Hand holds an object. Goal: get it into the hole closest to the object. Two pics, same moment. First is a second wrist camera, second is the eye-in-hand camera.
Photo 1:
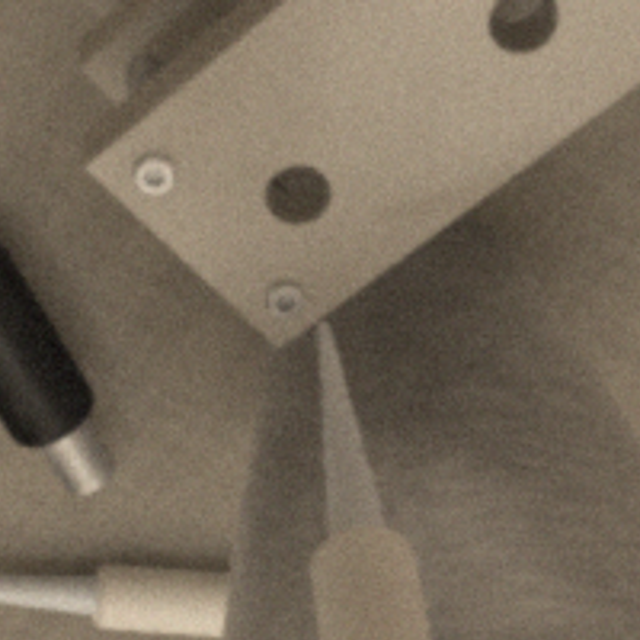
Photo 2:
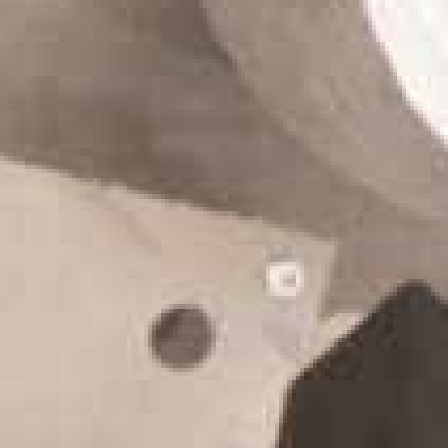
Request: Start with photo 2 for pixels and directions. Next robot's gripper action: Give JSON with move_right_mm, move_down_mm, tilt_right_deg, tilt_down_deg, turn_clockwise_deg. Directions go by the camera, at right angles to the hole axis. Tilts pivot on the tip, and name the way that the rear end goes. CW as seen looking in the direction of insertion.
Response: {"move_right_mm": -3.6, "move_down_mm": 4.1, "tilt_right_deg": 0, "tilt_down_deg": 0, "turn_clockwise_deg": 0}
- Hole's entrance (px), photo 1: (297, 195)
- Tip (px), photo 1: (323, 326)
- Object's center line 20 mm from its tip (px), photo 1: (342, 442)
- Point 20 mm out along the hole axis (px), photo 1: (315, 300)
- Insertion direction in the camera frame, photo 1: [-0.11, -0.76, 0.64]
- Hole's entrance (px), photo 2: (182, 338)
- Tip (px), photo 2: (248, 319)
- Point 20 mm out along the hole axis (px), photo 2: (220, 362)
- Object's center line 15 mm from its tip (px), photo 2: (282, 337)
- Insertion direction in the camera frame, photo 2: [-0.36, 0.05, 0.93]
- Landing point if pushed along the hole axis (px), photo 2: (212, 301)
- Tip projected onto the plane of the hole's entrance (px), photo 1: (308, 234)
